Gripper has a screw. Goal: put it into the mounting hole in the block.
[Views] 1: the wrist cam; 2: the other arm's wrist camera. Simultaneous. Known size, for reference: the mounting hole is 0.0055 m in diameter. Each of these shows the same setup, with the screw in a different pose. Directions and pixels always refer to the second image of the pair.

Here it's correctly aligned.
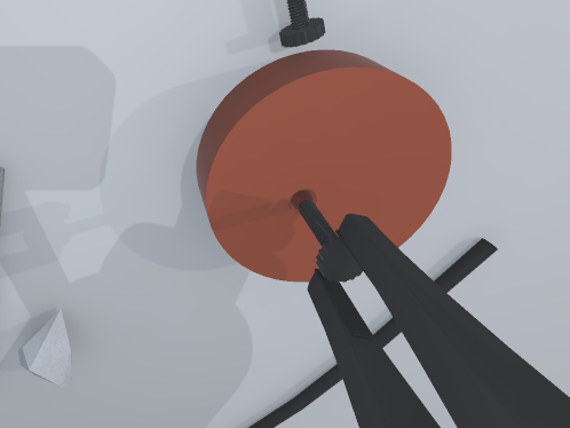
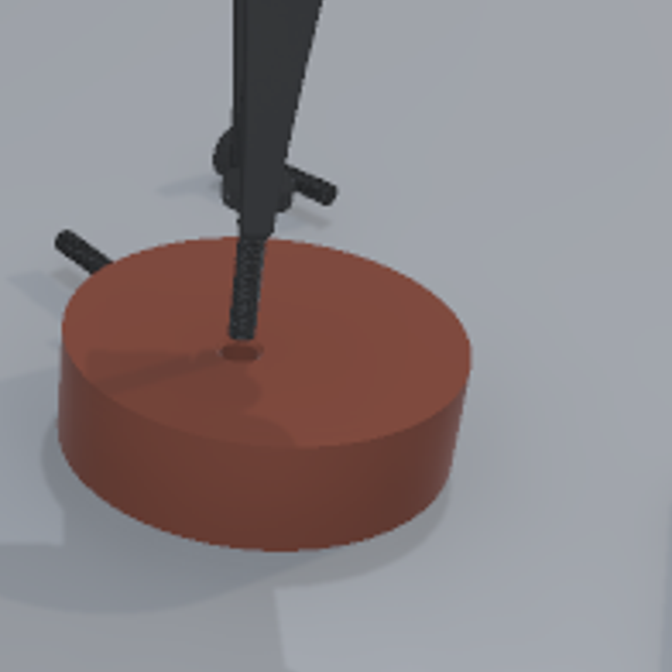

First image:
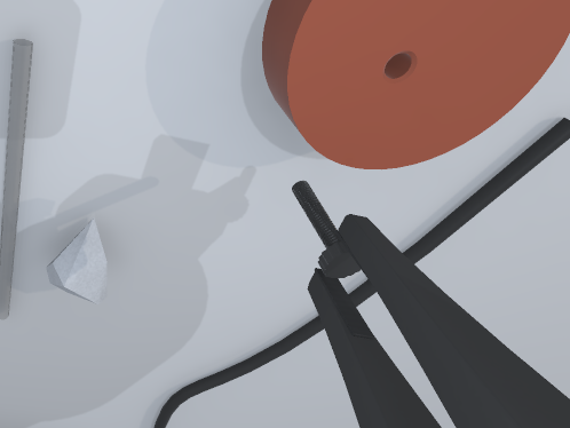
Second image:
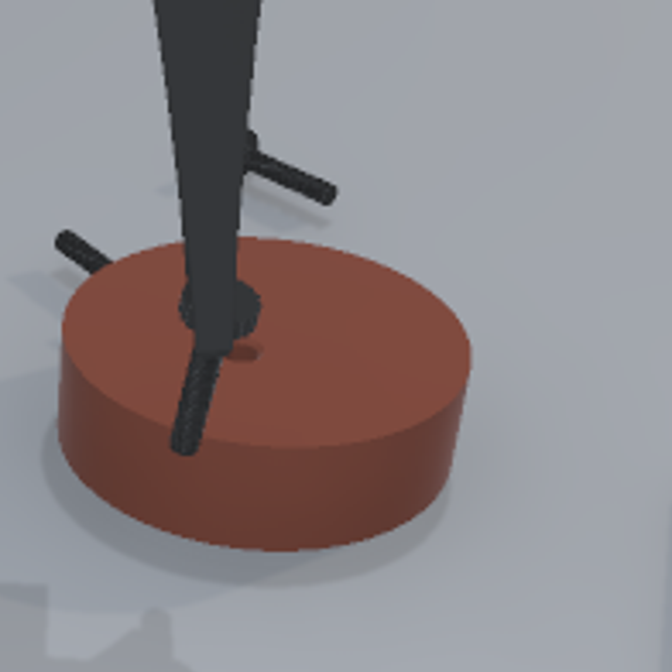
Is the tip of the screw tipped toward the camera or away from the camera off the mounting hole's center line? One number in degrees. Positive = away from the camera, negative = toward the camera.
6
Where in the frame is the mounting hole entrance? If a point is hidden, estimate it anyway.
[239, 349]
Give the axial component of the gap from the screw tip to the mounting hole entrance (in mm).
3 mm
